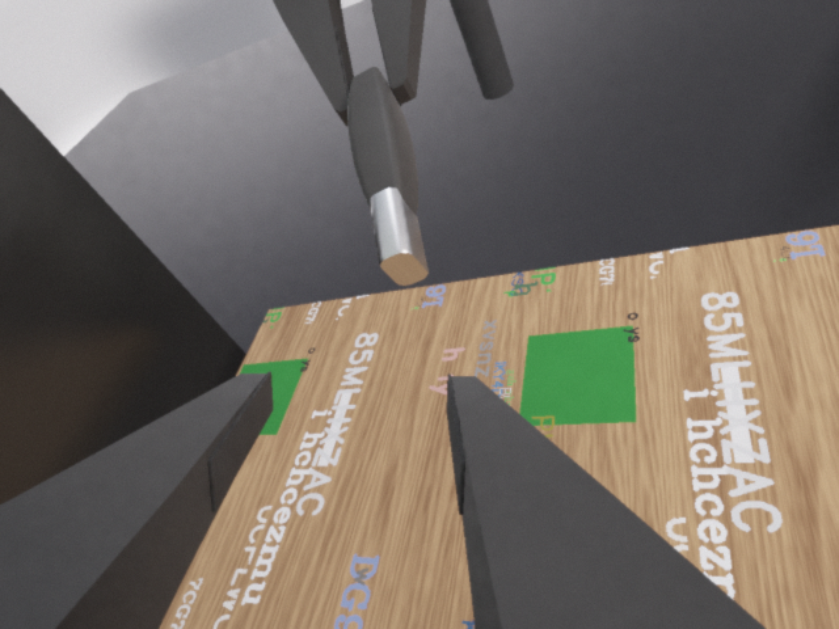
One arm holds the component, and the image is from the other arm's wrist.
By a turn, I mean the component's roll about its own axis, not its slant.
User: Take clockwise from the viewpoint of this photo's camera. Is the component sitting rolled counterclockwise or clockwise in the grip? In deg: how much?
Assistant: Counterclockwise, 5°
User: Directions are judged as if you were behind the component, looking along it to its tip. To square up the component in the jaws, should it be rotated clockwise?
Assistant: No
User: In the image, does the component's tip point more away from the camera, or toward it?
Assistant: Toward
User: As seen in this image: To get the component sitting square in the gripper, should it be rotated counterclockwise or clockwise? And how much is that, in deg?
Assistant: Clockwise, 5°
